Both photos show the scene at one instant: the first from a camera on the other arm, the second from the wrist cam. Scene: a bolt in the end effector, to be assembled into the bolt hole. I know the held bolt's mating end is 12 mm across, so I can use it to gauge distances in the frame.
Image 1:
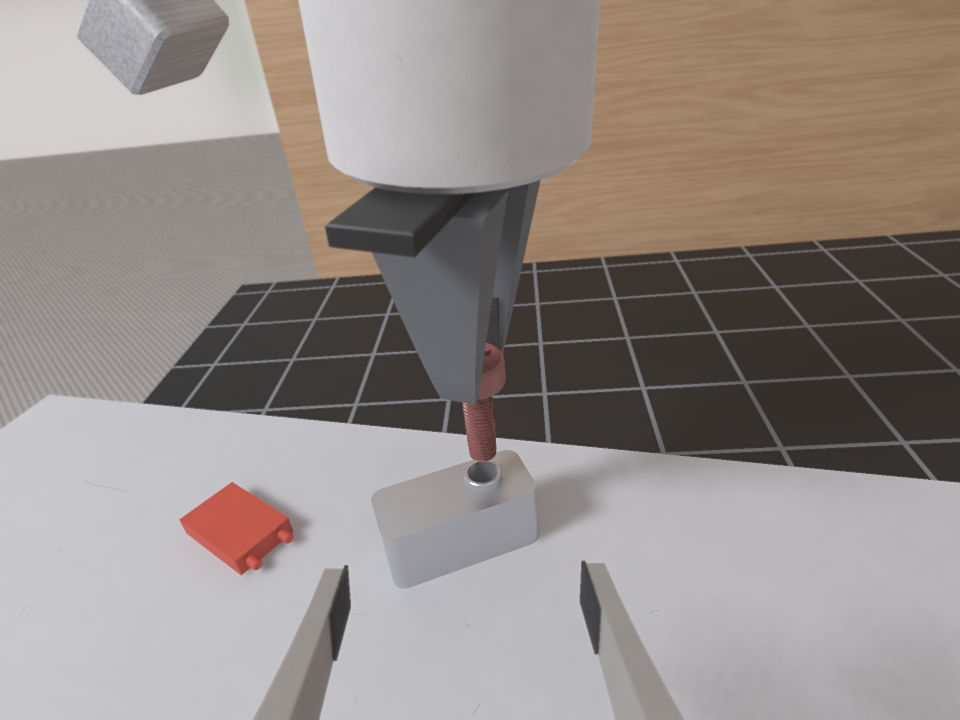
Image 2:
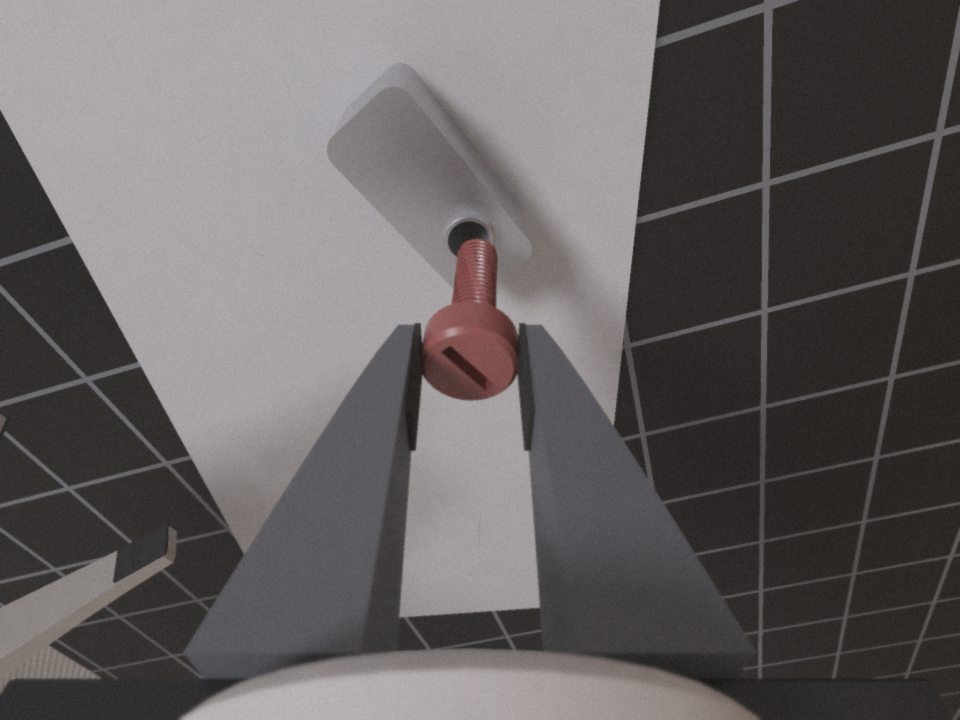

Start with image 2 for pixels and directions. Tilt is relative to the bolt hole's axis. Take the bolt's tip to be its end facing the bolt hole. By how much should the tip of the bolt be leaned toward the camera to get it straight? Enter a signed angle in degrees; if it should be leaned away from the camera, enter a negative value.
-2.8°
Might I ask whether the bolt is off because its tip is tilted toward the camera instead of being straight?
Yes
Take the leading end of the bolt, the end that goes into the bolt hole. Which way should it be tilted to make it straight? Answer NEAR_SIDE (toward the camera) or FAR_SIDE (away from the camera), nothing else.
FAR_SIDE
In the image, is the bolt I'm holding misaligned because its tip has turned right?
Yes
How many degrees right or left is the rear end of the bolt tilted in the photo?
5.0° left.
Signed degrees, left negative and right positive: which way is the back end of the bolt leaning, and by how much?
-5.0°
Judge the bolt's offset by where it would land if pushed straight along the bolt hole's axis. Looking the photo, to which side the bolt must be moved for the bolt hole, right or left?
Left
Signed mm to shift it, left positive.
2.3 mm
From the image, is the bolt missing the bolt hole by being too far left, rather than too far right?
No
